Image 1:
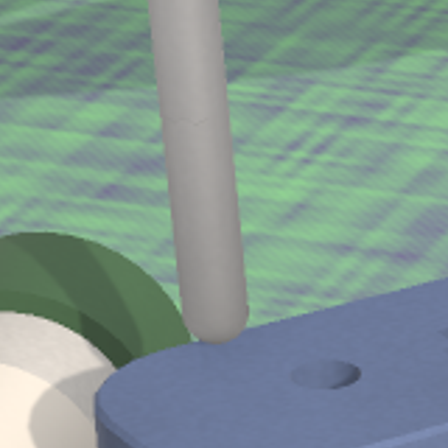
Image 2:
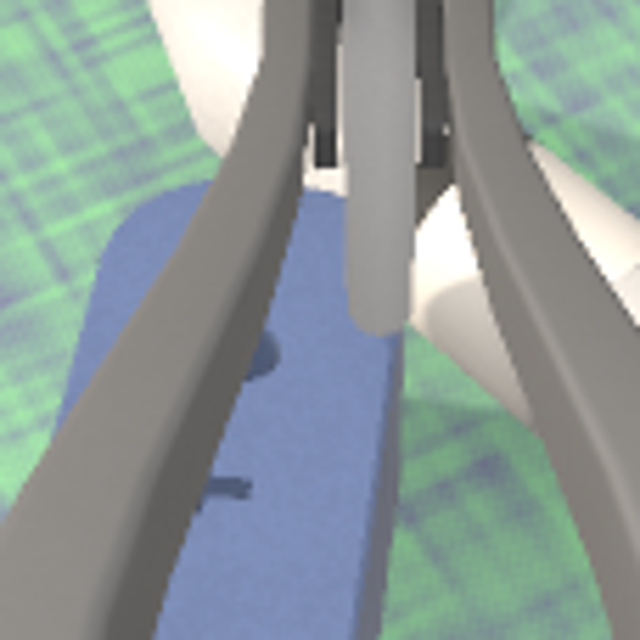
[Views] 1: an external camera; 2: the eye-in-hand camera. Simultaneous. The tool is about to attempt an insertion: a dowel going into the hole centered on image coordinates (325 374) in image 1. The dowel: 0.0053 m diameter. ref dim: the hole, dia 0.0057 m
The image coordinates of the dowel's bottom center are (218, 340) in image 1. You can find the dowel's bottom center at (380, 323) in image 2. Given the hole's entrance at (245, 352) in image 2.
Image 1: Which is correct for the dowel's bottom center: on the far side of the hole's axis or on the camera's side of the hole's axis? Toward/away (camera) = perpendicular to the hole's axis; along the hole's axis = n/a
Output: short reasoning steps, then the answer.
Image 1: bottom at (218, 340), hole at (325, 374)
Image 2: bottom at (380, 323), hole at (245, 352)
Let g be the gap along the axis, d the offset away from image 1's camera, and s the offset to the right in image 1
s ≈ -8.3 mm
In image 1 it looks 3.2 mm out along the axis: 0.91 g + 0.42 d + 0.01 s = 3.2
In image 2 it looks 1.6 mm out along the axis: 0.6 g - 0.5 d - 0.62 s = 1.6
Solving: g = 0.2 mm, d = 7.4 mm
So: Far side
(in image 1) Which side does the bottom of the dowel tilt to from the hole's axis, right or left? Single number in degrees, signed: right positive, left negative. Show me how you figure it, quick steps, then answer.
Bottom at (218, 340)
20 mm back along its center line: (194, 113)
If it were straight, that would be at (200, 110)
The difference has a component of 5.5 px left
At about 13.0 px/mm, that's 5.5 / 13.0 = 0.4 mm
Its rear end leans asin(0.4 / 20) = 1° that way, so its bottom points right
So: 1
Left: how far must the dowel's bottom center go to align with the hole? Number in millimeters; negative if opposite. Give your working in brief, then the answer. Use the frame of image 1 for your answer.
Bottom at (218, 340), hole at (325, 374)
Gap along the axis ≈ 0.2 mm
Pushed straight in, it lands at (218, 341)
Its miss has a component of 104.5 px left
Scale that way ≈ 12.64 px/mm
Offset = 104.5 / 12.64 = 8.3 mm
So: -8.3
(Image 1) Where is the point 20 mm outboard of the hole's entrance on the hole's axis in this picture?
(310, 143)
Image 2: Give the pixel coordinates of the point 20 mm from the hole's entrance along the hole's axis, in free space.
(237, 187)
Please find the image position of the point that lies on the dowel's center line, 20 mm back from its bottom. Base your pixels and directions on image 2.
(379, 151)
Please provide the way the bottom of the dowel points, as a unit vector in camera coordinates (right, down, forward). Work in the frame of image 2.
[-0.02, 0.75, 0.66]
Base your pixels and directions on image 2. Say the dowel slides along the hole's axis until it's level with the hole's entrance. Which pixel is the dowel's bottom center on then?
(380, 324)
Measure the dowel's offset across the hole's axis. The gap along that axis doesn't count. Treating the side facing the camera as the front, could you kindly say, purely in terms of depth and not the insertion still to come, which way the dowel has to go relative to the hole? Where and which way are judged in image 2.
Toward the front
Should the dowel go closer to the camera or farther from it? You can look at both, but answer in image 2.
Closer
